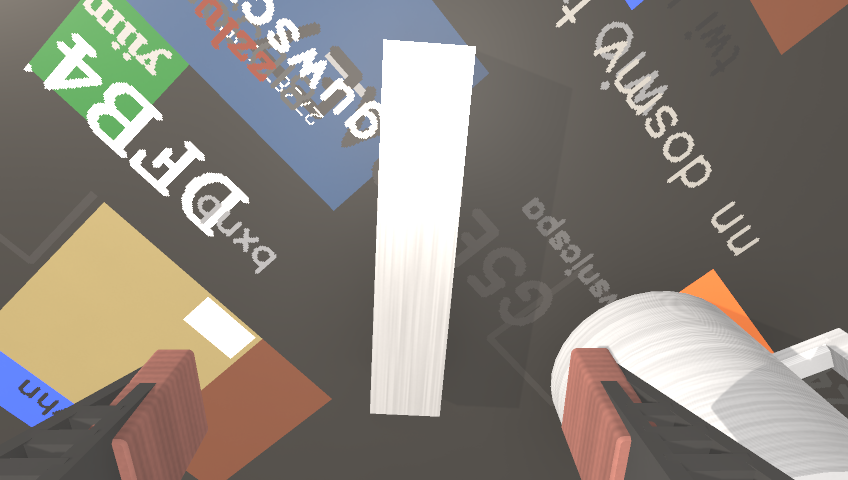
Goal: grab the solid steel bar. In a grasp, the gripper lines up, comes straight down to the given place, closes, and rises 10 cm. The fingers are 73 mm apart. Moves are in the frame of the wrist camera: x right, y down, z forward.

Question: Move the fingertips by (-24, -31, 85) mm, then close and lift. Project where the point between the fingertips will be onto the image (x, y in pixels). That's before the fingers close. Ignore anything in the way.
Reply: (339, 237)

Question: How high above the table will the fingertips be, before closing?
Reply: 13 mm

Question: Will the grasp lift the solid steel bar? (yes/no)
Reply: no
